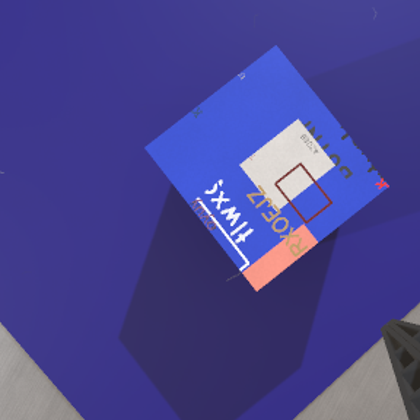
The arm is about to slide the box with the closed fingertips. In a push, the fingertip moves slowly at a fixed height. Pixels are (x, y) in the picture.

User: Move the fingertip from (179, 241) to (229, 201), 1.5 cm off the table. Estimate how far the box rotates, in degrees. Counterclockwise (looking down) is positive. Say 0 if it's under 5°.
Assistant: 0
